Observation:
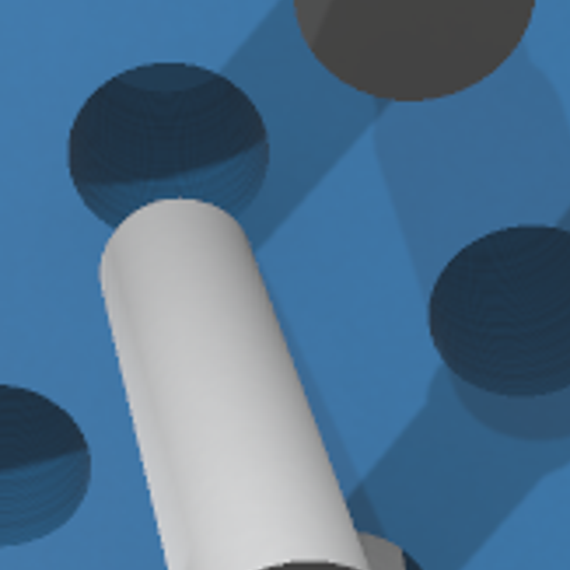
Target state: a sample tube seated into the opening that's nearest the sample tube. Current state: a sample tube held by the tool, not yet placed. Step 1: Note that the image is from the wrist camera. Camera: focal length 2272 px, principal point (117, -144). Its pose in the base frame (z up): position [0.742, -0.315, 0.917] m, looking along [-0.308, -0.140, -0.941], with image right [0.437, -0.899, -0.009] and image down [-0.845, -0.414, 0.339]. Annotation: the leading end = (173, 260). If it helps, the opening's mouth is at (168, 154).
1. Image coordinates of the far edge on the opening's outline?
(170, 243)

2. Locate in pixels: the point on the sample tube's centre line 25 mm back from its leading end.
(249, 510)

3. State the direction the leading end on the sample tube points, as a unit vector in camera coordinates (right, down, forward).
[-0.13, -0.33, 0.94]

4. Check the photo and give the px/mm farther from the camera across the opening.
15.0

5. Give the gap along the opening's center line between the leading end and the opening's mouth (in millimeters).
2.1 mm

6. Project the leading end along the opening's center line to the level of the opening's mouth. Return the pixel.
(173, 242)

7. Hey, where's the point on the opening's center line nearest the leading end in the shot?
(168, 170)

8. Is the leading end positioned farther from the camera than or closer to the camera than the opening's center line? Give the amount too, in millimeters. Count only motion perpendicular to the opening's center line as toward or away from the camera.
farther, 6.0 mm

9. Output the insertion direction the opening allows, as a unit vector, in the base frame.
[0.00, 0.00, -1.00]

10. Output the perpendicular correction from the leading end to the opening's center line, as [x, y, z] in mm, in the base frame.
[5.2, 2.9, 0.0]

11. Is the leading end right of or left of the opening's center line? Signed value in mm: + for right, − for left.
0.2

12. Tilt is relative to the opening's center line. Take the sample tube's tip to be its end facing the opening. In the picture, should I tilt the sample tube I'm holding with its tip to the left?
No

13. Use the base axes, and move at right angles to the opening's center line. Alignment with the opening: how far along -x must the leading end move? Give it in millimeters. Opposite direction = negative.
-5.2
